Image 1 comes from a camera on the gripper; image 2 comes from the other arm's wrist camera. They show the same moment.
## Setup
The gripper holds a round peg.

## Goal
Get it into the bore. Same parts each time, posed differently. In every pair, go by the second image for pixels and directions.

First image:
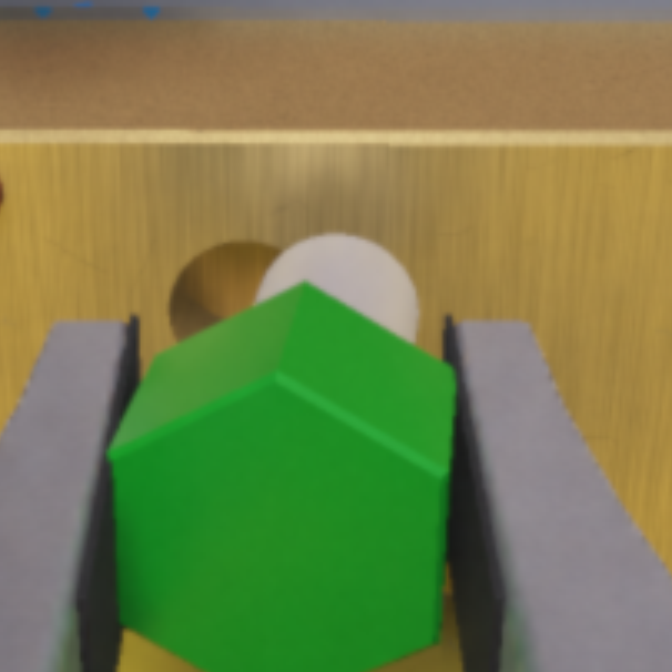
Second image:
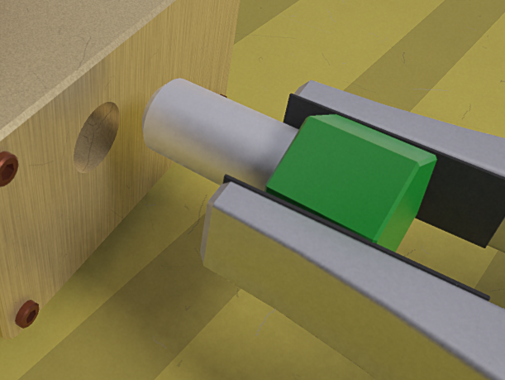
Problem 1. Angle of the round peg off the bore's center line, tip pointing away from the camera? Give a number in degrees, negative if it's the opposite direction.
7.5

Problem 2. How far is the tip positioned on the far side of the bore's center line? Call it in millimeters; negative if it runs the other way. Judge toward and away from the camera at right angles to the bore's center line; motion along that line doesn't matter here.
2.8

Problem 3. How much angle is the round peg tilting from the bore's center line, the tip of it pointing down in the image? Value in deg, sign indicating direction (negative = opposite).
-2.0
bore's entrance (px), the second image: [97, 137]
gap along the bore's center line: 8.0 mm

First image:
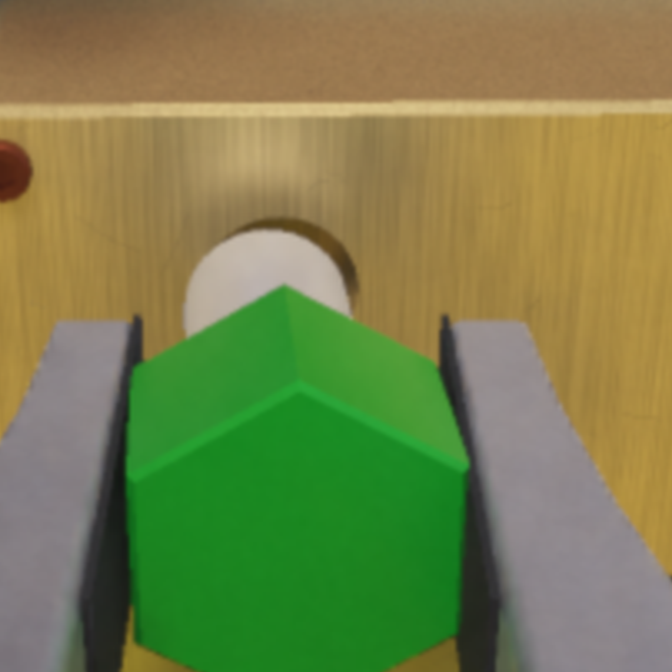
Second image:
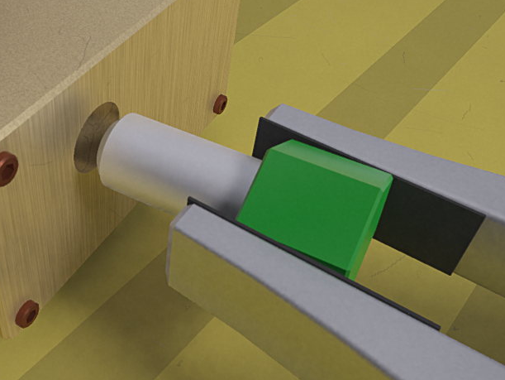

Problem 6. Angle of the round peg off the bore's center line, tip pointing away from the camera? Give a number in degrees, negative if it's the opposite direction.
1.0

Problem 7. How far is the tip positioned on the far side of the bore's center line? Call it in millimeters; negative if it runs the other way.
-1.9

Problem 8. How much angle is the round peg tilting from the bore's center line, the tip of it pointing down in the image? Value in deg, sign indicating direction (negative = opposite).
3.4
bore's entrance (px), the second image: [97, 137]
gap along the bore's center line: 4.5 mm

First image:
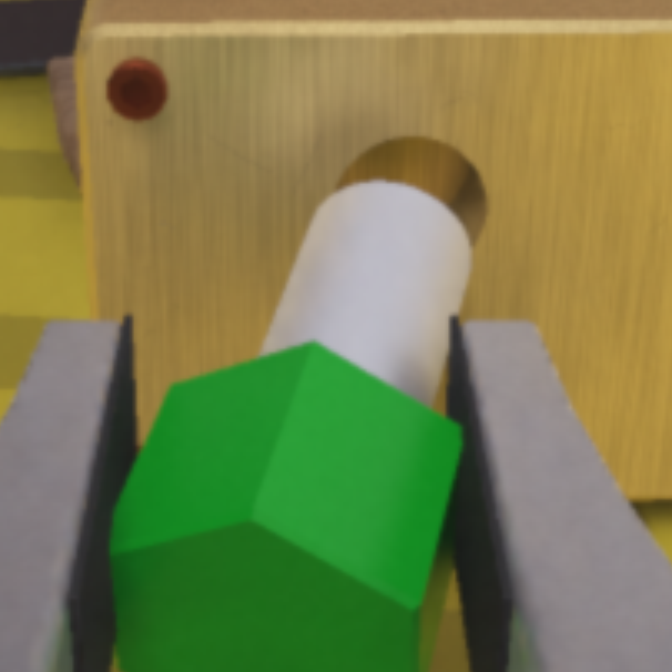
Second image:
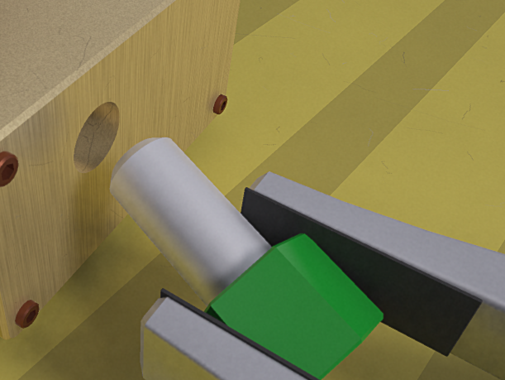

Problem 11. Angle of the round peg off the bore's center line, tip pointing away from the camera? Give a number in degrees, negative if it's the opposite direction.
0.3

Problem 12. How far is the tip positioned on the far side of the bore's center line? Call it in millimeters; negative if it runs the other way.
-2.9

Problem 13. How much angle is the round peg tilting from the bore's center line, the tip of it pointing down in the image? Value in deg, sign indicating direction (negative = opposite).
-21.0
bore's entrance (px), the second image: [97, 137]
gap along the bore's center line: 9.9 mm

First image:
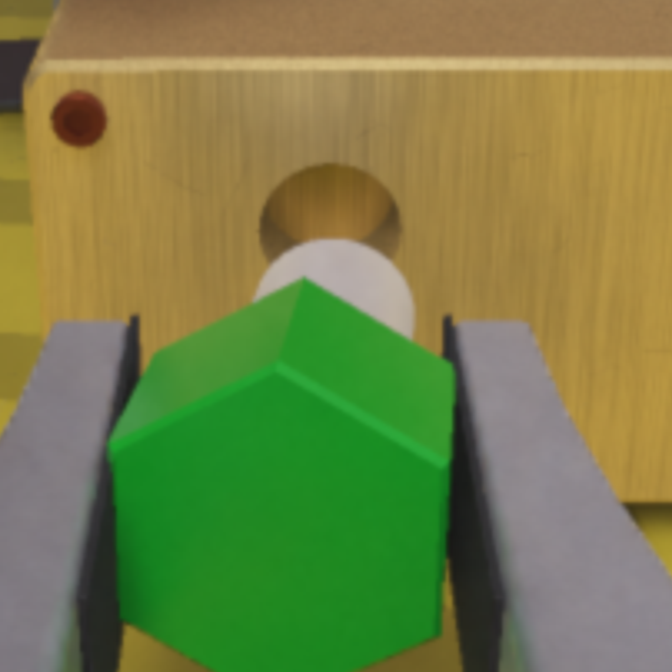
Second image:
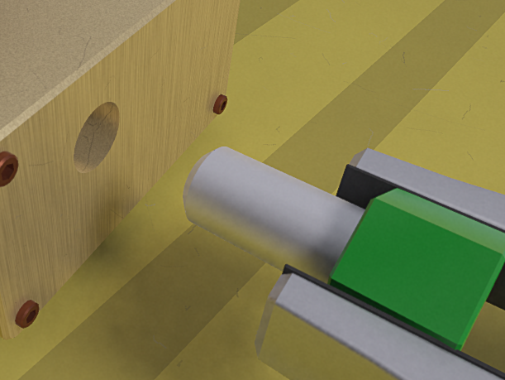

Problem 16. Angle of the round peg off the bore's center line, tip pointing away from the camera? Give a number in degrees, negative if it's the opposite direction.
8.1

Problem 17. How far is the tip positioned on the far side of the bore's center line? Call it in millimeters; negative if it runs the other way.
-1.1
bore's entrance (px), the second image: [97, 137]
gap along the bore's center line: 21.9 mm

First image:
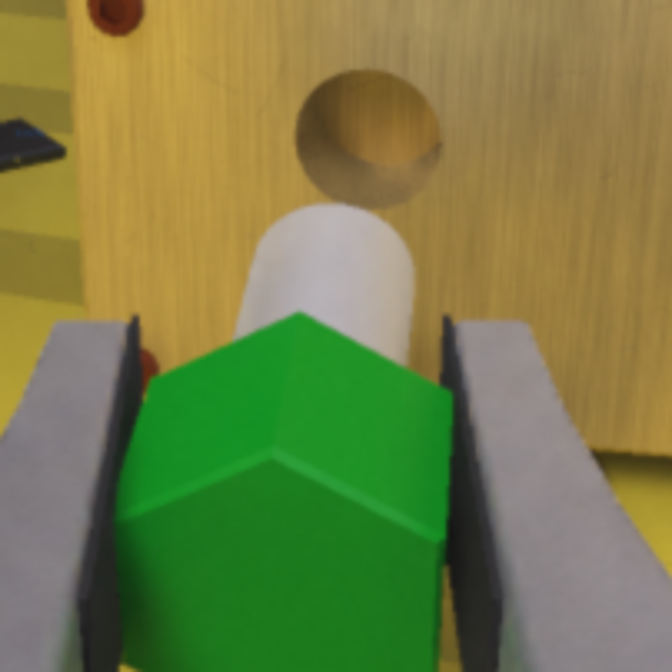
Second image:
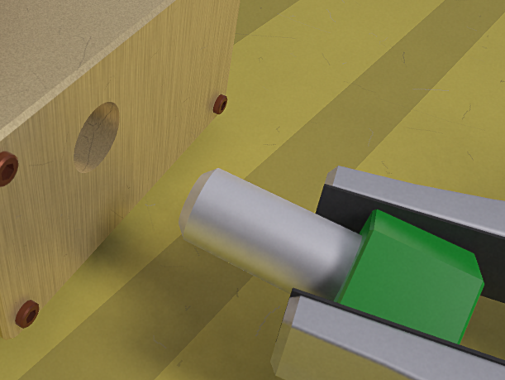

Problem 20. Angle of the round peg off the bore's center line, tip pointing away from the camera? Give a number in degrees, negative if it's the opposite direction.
-6.7

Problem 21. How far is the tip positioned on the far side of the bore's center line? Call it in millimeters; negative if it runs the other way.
3.2

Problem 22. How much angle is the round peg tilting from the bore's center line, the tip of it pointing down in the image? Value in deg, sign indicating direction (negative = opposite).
-0.2
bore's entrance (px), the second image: [97, 137]
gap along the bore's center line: 20.7 mm

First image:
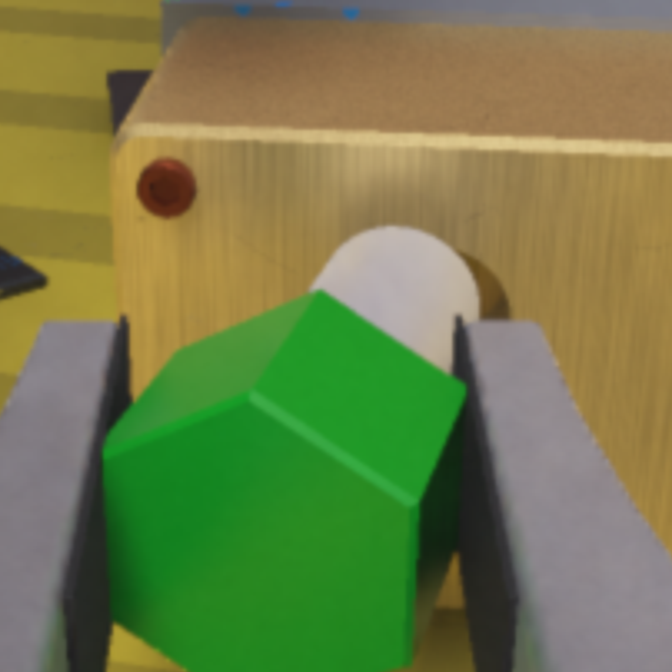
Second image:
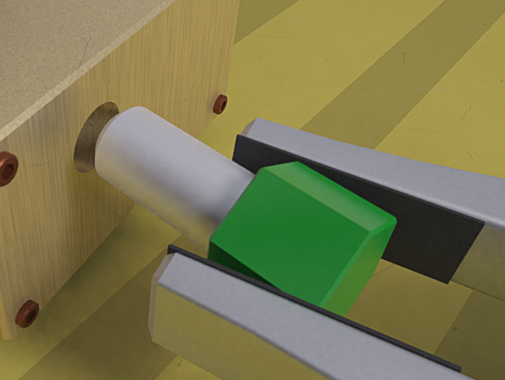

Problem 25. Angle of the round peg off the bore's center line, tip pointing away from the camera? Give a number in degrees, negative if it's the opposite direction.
6.9

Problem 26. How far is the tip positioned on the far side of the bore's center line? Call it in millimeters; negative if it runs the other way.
-5.4

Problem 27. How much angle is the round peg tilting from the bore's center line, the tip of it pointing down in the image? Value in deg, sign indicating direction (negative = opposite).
-6.9
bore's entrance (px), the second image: [97, 137]
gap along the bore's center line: 6.0 mm
